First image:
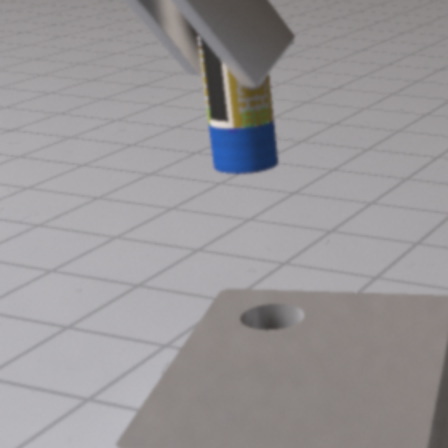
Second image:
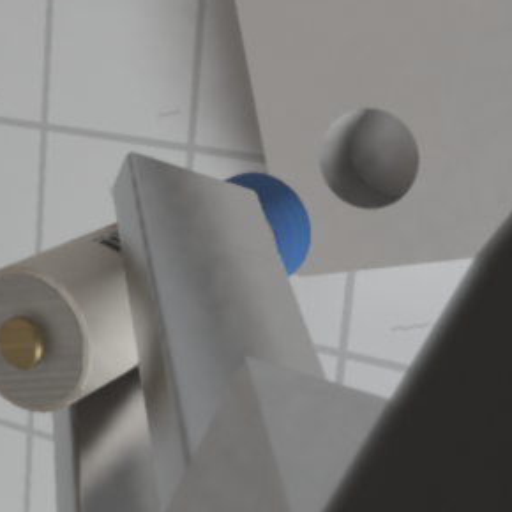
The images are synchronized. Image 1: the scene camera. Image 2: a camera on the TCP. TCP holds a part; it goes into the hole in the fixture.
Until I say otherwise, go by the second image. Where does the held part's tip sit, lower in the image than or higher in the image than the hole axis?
Lower
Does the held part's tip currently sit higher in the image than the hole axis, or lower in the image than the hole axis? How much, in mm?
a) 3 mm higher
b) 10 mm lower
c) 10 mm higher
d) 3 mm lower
d
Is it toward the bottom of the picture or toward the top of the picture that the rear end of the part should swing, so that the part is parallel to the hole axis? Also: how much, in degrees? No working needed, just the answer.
2° up
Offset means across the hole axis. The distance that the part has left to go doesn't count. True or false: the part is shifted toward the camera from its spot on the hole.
False
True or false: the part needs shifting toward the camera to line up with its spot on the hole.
True
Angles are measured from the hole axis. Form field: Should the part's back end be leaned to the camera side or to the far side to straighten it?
The back end should be leaned 2° to the camera side.
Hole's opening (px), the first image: (272, 316)
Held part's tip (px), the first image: (246, 166)
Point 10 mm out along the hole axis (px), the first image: (269, 277)
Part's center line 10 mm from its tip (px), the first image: (241, 122)
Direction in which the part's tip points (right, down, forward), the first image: [0.02, 0.92, 0.40]
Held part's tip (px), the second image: (258, 228)
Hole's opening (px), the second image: (368, 159)
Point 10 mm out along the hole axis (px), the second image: (343, 168)
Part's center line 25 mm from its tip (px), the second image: (158, 276)
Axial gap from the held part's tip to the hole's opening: 36 mm
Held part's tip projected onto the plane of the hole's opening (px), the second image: (358, 186)
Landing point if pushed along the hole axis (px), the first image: (258, 312)
